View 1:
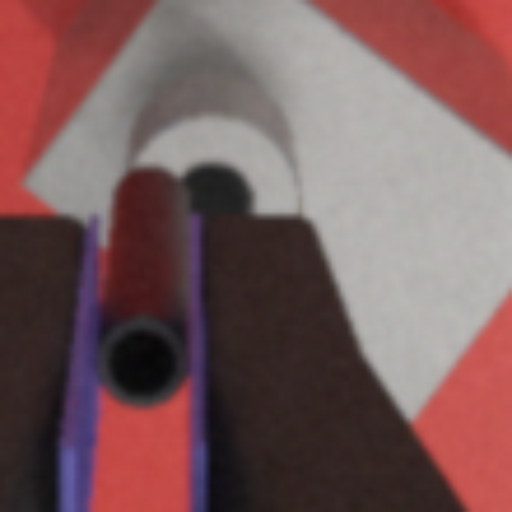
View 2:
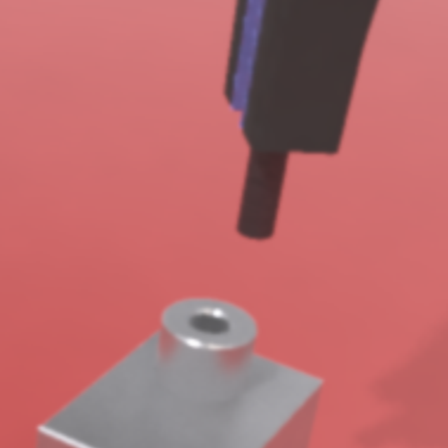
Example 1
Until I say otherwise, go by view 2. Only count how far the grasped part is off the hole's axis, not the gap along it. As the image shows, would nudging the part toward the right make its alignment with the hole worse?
Yes
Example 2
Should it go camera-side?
Yes.
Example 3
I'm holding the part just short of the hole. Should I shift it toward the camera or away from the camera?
I should shift it toward the camera.
